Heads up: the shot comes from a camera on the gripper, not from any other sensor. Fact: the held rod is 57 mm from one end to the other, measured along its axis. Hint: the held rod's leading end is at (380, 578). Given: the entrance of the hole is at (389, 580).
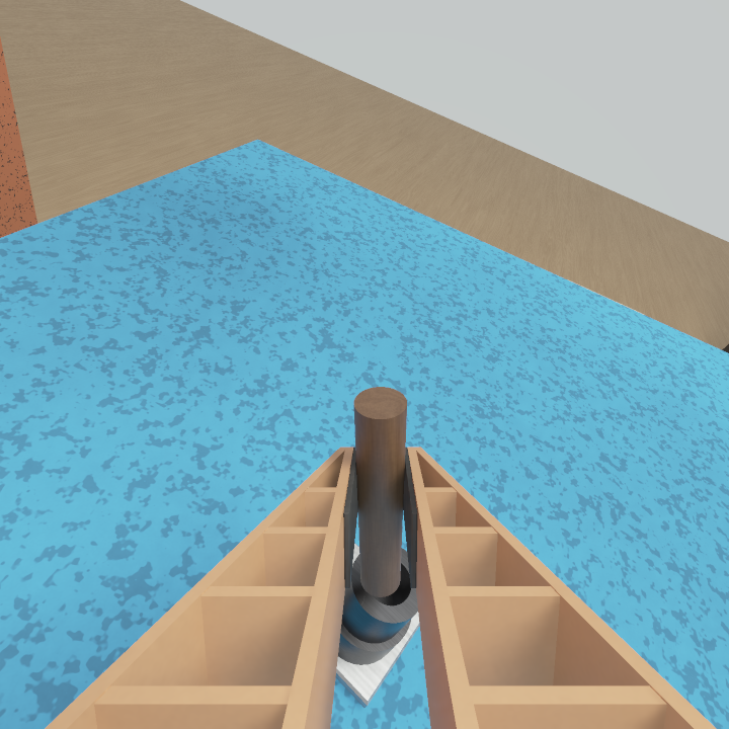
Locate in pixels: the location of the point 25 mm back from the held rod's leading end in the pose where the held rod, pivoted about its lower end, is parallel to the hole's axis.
(413, 532)

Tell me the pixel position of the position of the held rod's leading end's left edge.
(360, 579)

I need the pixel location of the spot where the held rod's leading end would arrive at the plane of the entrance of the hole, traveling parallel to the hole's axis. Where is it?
(371, 590)

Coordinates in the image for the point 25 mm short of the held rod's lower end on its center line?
(380, 513)

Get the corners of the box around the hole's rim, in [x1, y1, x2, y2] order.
[366, 557, 411, 605]

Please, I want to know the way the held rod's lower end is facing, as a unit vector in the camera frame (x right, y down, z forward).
[0.00, 0.84, 0.54]

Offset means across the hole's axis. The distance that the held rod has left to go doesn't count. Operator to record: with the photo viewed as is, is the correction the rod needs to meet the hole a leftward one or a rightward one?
Rightward

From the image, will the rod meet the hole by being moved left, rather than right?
No

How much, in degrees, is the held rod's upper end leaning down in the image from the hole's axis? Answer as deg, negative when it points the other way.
-10

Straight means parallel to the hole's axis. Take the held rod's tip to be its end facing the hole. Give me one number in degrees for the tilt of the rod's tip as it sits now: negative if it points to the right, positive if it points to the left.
-17°

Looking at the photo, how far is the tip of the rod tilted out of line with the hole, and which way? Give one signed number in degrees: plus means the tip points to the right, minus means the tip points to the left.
17°

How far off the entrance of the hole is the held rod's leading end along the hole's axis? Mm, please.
8.3 mm

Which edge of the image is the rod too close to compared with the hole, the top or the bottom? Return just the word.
bottom

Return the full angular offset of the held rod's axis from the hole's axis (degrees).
20
